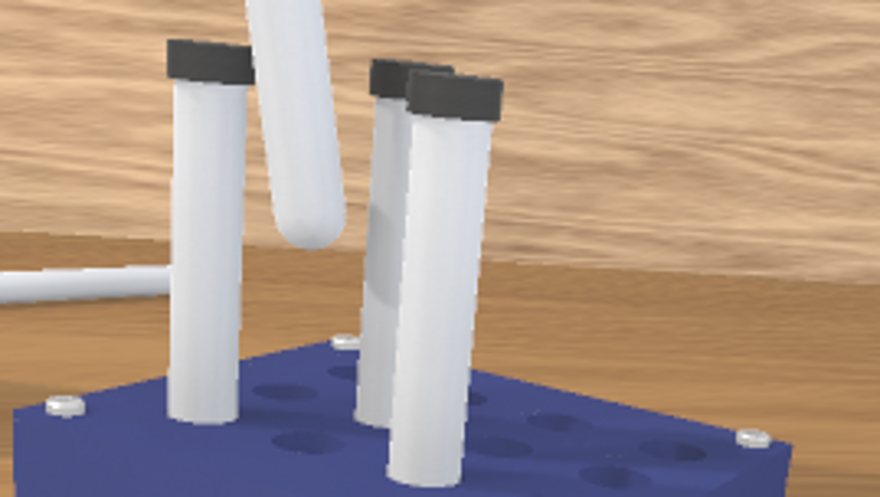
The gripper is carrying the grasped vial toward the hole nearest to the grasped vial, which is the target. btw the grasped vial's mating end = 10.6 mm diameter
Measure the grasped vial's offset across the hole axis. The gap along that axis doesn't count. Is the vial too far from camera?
Yes

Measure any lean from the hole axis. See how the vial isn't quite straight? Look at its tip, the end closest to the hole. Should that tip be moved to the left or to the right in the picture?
Left

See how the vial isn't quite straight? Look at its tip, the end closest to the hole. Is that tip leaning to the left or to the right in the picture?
Right

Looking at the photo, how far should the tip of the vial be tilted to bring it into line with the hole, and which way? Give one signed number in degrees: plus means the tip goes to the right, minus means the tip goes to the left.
-10.3°
